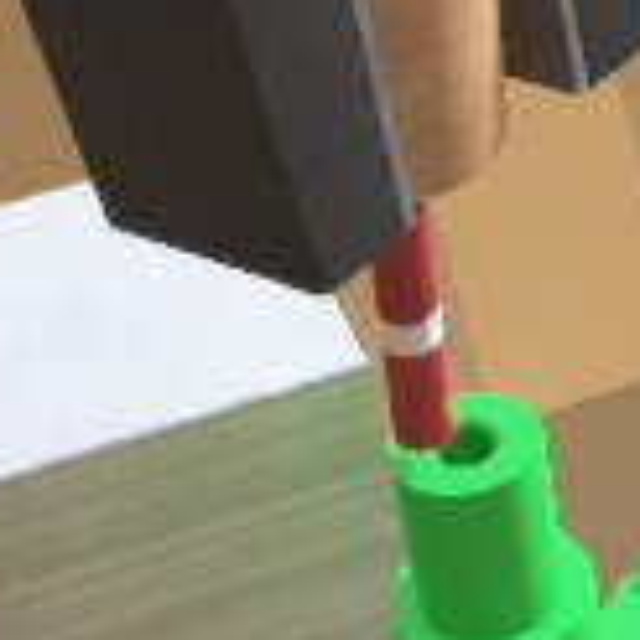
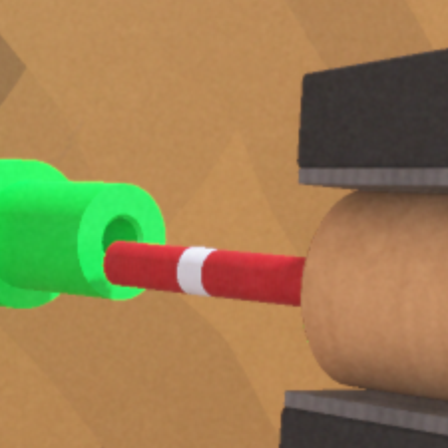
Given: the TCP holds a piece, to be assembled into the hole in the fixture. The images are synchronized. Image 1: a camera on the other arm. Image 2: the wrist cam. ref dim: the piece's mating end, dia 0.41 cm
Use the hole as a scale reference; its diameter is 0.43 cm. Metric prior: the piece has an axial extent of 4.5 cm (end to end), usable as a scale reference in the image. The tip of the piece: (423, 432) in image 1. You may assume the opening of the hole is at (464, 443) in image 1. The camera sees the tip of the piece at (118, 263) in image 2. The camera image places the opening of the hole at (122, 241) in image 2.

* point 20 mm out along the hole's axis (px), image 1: (422, 215)
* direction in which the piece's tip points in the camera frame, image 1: [-0.03, 0.78, 0.62]
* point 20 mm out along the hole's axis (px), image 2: (281, 253)
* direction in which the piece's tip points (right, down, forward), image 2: [-0.75, -0.06, 0.66]
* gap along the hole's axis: 0.17 cm
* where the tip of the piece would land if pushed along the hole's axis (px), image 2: (106, 262)
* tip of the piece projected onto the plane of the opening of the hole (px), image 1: (426, 450)
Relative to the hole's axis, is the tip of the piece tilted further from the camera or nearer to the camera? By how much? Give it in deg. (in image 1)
further, 3.7°
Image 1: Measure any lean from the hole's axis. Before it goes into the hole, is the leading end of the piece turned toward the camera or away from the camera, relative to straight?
away
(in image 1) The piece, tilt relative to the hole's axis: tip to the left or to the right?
left
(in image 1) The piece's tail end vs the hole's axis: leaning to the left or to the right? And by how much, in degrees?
right, 2.7°
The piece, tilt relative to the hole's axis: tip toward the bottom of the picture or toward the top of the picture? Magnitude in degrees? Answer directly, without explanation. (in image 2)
up, 0.5°
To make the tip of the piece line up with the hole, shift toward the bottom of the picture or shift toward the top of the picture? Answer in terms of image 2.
up
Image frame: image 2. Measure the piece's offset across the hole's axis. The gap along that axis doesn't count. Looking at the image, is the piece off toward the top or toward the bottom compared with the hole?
It's off toward the bottom of the image.
